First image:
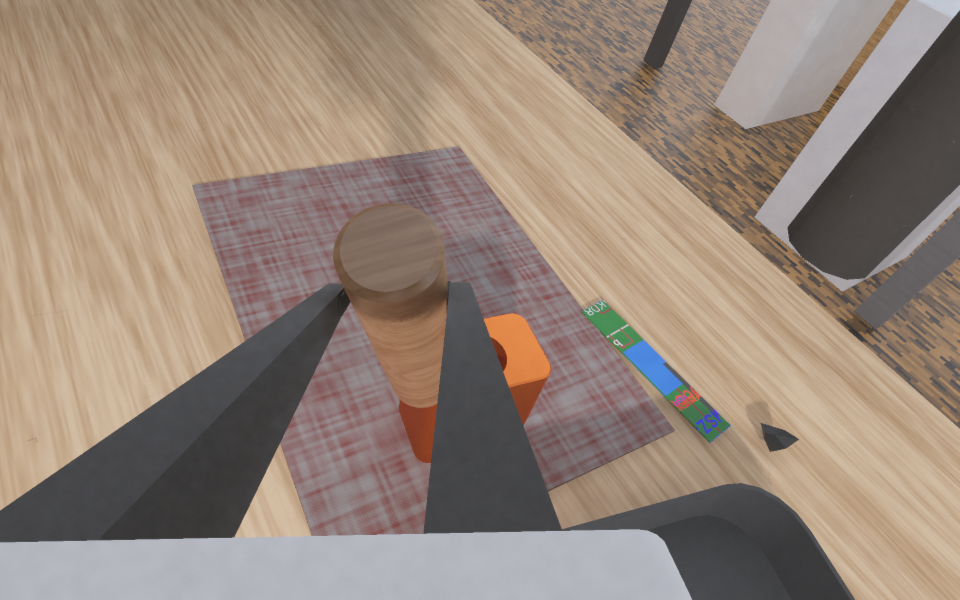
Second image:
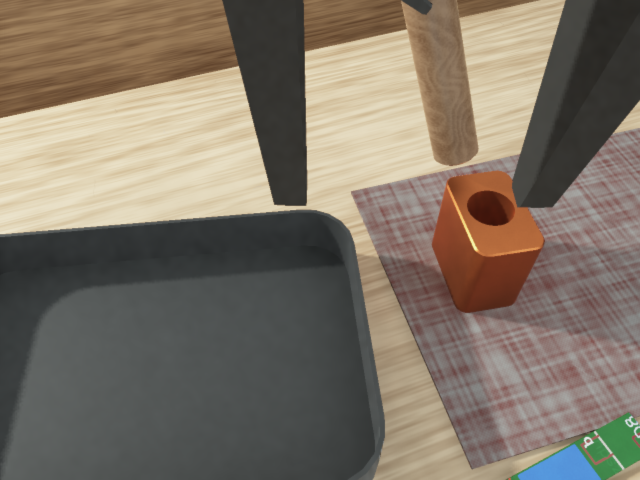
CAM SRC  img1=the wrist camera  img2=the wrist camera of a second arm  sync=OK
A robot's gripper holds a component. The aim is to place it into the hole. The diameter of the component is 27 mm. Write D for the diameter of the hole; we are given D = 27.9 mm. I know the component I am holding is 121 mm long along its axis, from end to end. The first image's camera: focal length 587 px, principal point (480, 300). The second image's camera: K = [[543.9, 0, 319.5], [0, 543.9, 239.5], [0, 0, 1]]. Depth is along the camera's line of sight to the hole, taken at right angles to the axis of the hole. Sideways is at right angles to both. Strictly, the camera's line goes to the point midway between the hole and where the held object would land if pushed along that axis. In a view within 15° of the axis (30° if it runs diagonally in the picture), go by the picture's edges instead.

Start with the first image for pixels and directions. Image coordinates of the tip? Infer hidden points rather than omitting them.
(422, 377)
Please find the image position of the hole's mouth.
(479, 356)
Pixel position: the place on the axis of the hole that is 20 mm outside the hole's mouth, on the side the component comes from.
(487, 330)
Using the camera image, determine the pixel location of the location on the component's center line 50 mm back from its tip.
(413, 341)
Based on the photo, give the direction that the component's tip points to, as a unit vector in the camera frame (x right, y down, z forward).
[-0.02, 0.38, 0.93]
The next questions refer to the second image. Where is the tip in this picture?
(456, 155)
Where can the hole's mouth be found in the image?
(490, 207)
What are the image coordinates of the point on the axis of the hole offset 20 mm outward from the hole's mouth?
(499, 184)
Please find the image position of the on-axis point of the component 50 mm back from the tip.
(442, 79)
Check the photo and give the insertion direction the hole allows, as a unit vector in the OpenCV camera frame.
[0.01, 0.62, 0.79]
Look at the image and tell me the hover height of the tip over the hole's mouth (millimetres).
12.9 mm
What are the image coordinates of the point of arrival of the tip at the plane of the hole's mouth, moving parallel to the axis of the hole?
(452, 170)
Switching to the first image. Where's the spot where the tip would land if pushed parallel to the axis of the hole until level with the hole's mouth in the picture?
(419, 393)
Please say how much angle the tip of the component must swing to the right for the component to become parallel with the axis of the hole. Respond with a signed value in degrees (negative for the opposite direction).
-5
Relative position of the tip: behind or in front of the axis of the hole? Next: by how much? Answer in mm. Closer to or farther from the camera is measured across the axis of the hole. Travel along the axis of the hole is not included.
in front, 29.1 mm
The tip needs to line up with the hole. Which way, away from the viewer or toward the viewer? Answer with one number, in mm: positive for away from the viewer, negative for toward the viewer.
29.1
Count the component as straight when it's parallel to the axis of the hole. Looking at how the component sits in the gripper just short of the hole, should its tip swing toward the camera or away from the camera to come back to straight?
Its tip should swing 21° toward the camera.
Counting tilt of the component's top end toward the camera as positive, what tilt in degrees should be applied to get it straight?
-21°
